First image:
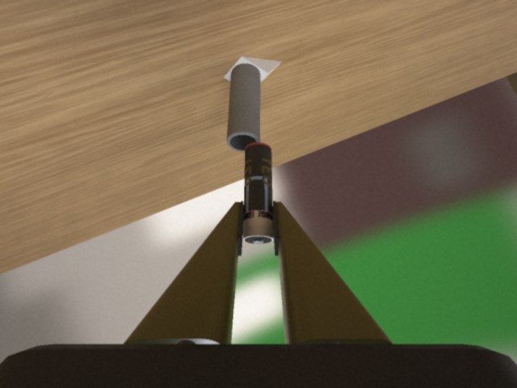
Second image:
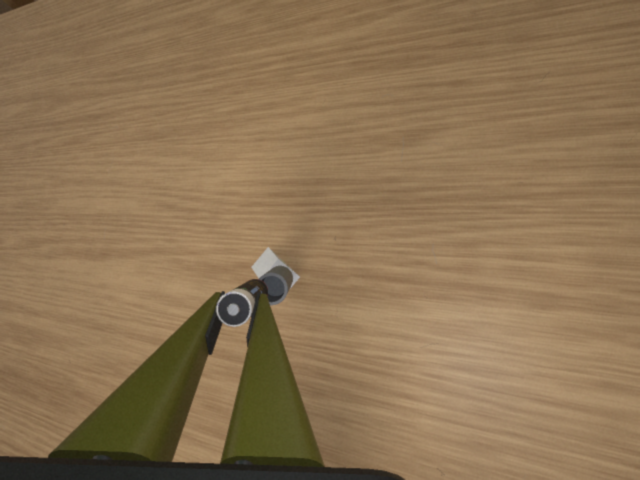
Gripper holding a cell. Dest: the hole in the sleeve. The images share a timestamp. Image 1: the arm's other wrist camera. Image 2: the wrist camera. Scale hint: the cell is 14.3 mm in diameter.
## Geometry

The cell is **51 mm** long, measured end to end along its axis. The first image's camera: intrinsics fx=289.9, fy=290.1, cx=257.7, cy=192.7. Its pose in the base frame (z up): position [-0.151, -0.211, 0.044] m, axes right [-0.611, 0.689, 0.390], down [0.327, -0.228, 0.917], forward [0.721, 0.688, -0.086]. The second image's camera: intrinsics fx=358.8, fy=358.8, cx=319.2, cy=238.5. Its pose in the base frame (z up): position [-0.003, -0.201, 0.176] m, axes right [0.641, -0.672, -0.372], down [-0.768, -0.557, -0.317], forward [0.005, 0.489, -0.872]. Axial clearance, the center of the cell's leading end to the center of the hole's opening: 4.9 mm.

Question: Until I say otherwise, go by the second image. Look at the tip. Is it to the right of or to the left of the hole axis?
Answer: left
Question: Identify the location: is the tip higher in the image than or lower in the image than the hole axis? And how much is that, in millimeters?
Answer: 0.8 mm lower
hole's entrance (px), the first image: (243, 142)
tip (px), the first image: (258, 149)
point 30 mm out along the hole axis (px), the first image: (241, 192)
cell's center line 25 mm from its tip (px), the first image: (258, 191)
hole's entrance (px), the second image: (271, 289)
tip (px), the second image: (255, 291)
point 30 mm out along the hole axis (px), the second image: (263, 298)
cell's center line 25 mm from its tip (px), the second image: (246, 299)
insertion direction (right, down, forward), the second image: [-0.01, -0.01, 1.00]
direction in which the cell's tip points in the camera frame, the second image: [-0.01, 0.01, 1.00]
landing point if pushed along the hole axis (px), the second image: (256, 290)
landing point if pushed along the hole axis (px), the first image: (258, 141)
